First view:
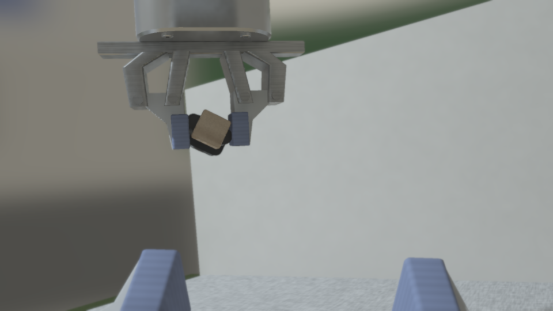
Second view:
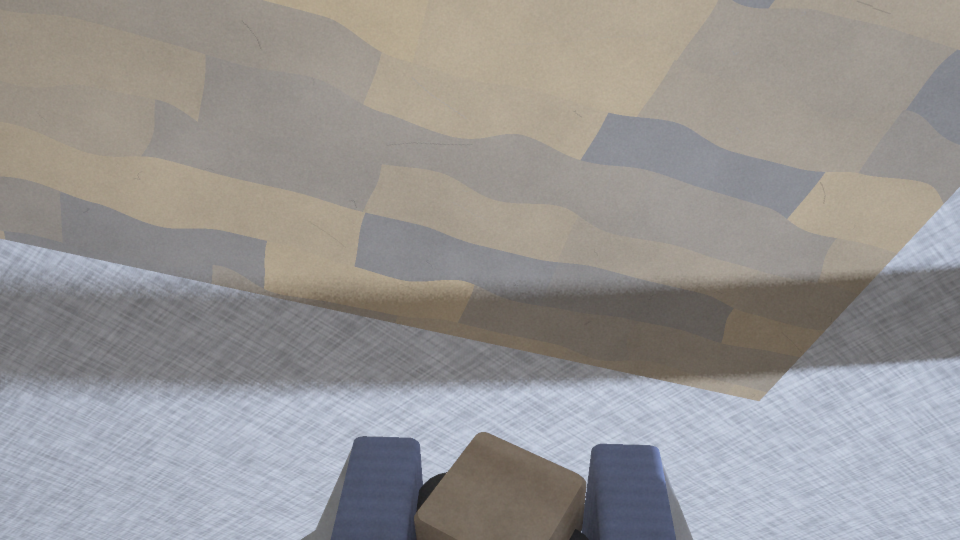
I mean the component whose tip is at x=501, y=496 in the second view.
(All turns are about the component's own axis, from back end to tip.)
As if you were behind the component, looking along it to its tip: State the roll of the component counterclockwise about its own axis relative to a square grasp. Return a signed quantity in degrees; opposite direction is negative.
+29
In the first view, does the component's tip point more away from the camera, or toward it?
Toward
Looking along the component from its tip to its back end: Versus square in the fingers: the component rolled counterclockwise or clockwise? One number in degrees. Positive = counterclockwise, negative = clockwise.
-29
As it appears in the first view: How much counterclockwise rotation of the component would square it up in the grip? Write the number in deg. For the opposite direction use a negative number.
+29
